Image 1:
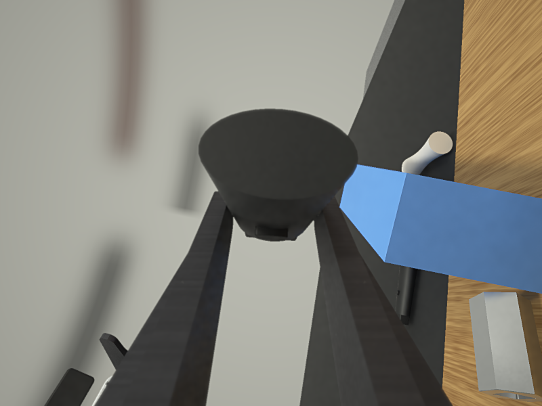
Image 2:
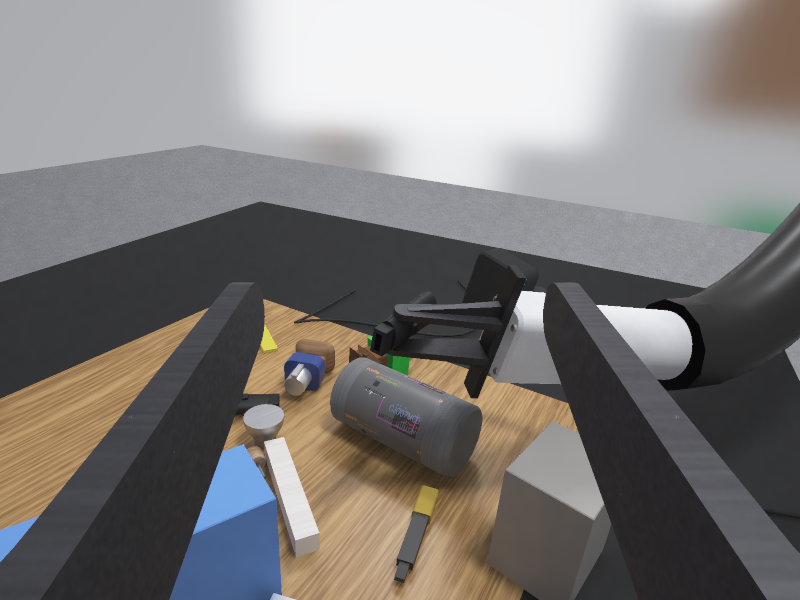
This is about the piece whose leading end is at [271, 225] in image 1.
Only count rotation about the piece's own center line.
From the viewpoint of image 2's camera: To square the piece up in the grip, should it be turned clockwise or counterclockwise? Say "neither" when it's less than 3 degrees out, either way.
Clockwise
